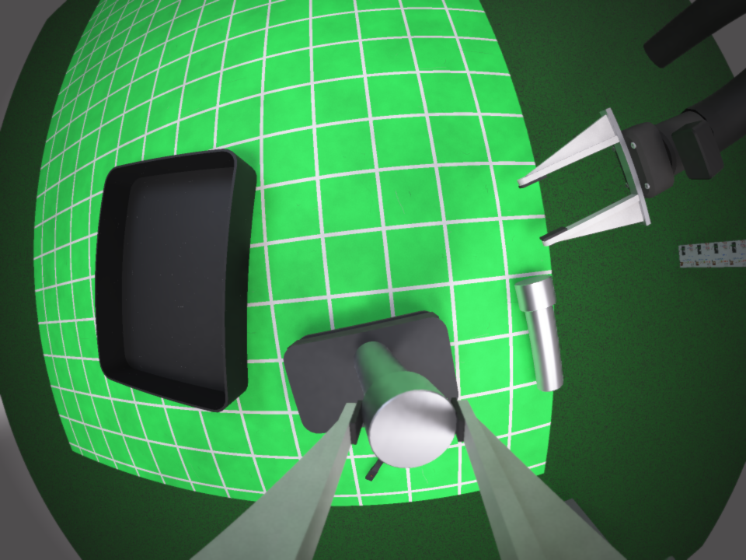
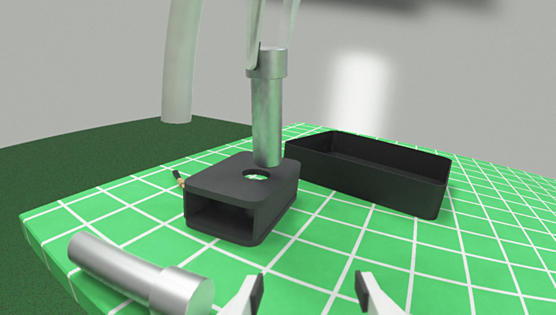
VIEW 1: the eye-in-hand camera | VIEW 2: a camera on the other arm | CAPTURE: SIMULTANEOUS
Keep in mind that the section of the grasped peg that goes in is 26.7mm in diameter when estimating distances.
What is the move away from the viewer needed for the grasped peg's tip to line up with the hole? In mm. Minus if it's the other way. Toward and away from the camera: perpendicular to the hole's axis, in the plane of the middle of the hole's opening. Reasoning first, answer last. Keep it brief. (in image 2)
Image 2: tip at (267, 162), hole at (256, 173)
Image 1: tip at (372, 359), hole at (374, 368)
Let g be the gap along the axis, d the offset away from image 2's camera, and s the offset to the right in image 2
s ≈ 9.6 mm
In image 2 it looks 11.3 mm out along the axis: 0.94 g + 0.35 d - 0.01 s = 11.3
In image 1 it looks -1.9 mm across the axis (right is positive): -0.79 d - 0.61 s = -1.9
Solving: g = 14.0 mm, d = -5.0 mm
Answer: +5.0
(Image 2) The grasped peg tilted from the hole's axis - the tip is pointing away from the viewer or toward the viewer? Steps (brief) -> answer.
If it were straight, the grasped peg would be seen about 72° from end-on
It's seen about 63° from end-on
Its back end leans 72 - 63 = 9° toward the viewer, so its tip points away from the viewer
Answer: away
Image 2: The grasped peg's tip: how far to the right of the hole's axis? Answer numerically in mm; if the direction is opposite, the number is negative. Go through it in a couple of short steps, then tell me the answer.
Tip at (267, 162), hole at (256, 173)
Gap along the axis ≈ 14.0 mm
Pushed straight in, it lands at (266, 176)
Its miss has a component of 10.1 px to the right
Scale that way ≈ 1.05 px/mm
Offset = 10.1 / 1.05 = 9.6 mm
Answer: +9.6
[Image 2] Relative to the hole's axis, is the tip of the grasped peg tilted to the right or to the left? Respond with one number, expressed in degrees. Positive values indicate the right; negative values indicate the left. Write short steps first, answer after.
Tip at (267, 162)
50 mm back along its center line: (266, 110)
If it were straight, that would be at (272, 109)
The difference has a component of 5.5 px to the left
At about 1.14 px/mm, that's 5.5 / 1.14 = 4.8 mm
Its back end leans asin(4.8 / 50) = 6° that way, so its tip points to the right
Answer: +6
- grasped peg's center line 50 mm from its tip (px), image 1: (386, 384)
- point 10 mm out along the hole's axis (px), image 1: (374, 372)
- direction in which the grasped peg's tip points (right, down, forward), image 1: [-0.16, -0.02, 0.99]
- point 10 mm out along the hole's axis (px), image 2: (257, 164)
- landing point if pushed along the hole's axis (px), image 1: (372, 354)
